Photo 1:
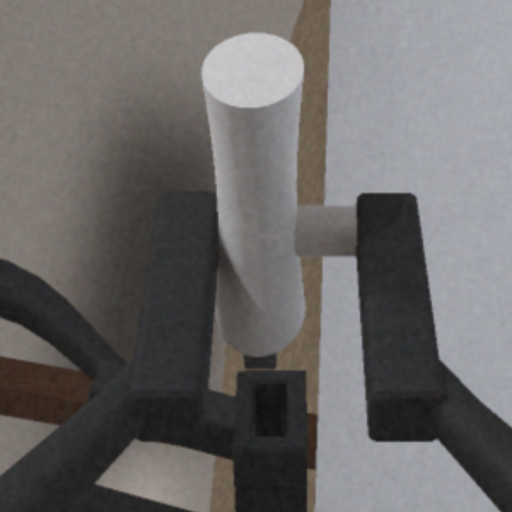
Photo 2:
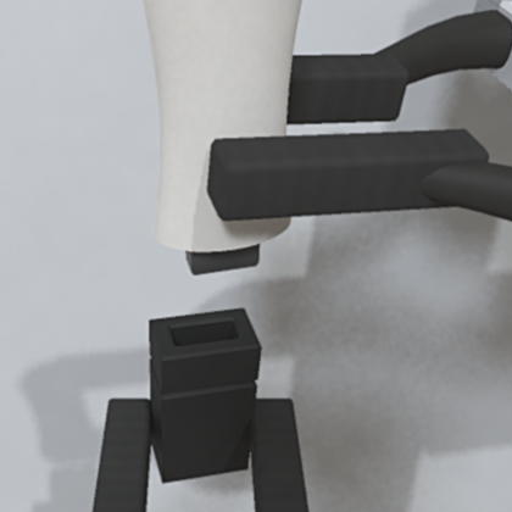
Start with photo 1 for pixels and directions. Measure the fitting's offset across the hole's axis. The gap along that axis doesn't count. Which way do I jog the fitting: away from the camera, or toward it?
away
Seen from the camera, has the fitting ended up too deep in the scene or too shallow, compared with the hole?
Too shallow
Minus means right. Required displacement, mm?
-0.9 mm
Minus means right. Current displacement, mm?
0.9 mm
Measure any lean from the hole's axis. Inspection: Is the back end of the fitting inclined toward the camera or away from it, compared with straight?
The back end is inclined 3° away from the camera.
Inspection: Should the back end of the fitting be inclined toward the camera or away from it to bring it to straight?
The back end should be inclined 3° toward the camera.
